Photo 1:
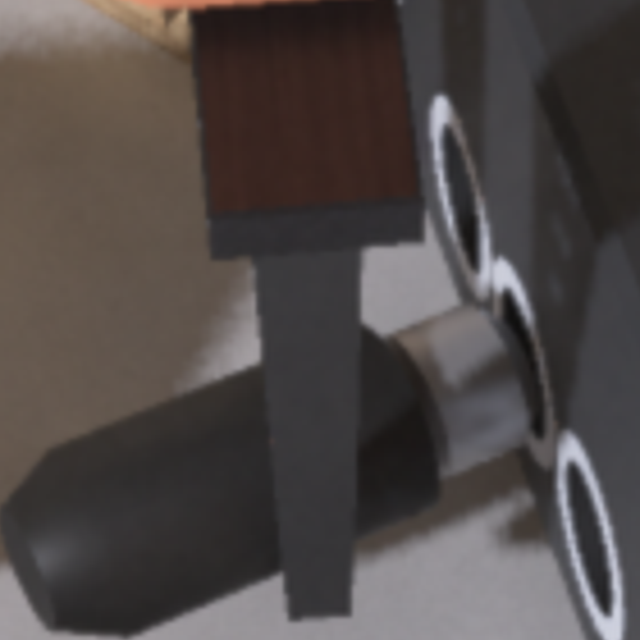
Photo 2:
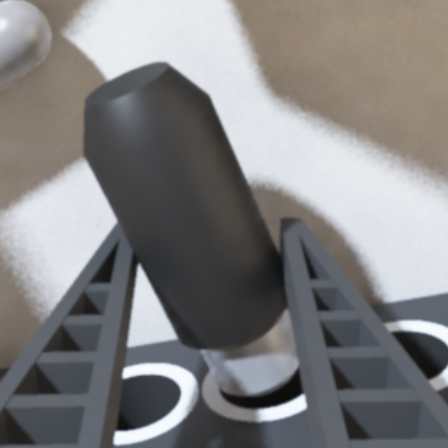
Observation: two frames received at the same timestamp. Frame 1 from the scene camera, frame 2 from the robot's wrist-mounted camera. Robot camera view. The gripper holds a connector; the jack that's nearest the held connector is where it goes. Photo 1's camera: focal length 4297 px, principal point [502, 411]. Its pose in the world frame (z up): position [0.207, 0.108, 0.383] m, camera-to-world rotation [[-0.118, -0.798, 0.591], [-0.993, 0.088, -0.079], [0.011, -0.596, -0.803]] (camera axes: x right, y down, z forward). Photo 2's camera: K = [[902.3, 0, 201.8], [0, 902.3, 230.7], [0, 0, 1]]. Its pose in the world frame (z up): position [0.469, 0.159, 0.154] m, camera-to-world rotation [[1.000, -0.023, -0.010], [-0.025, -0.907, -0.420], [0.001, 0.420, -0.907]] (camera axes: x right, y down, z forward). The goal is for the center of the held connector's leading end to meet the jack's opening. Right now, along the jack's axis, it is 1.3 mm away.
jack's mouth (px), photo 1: [523, 363]
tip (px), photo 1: [512, 366]
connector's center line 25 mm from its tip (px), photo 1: [299, 455]
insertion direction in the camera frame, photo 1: [0.96, -0.22, 0.18]
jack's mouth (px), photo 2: [266, 379]
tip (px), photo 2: [264, 374]
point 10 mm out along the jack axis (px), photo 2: [256, 330]
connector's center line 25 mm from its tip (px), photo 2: [208, 254]
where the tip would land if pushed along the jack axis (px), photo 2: [266, 380]
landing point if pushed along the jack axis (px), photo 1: [524, 363]
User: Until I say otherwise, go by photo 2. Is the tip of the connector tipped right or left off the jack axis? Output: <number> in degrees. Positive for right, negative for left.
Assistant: 12
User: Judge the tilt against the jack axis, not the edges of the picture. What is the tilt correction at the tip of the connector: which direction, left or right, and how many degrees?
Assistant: Left, 12°
